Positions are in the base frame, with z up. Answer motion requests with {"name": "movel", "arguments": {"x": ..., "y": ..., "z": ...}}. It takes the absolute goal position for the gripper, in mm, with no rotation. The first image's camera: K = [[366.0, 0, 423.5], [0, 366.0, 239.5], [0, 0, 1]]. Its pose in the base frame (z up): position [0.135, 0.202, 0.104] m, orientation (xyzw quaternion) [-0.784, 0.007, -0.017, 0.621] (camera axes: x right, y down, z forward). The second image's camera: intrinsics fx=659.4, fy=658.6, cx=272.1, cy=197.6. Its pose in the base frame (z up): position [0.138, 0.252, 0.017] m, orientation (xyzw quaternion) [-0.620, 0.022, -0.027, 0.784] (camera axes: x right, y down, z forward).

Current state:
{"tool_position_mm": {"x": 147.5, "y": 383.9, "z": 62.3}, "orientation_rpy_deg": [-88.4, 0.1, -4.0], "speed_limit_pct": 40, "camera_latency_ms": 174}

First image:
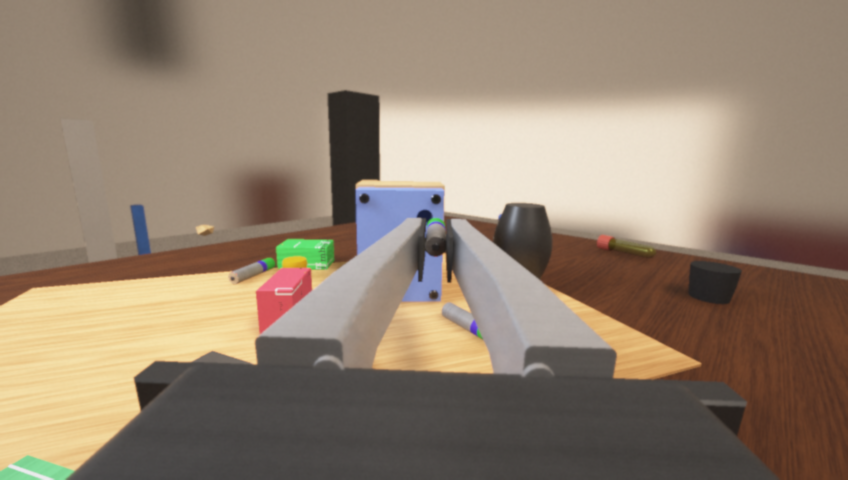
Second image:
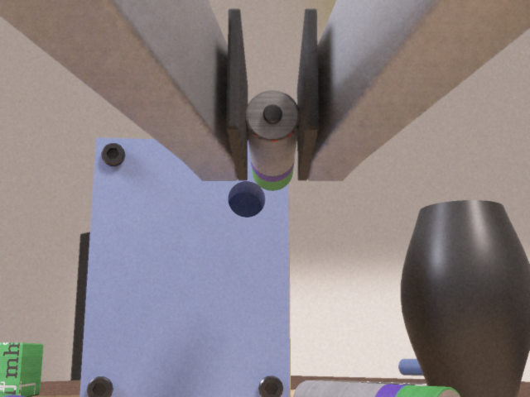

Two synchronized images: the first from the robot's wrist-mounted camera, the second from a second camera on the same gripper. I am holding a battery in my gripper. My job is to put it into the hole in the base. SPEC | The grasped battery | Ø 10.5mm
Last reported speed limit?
40%

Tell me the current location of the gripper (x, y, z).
{"x": 147.5, "y": 383.9, "z": 62.3}
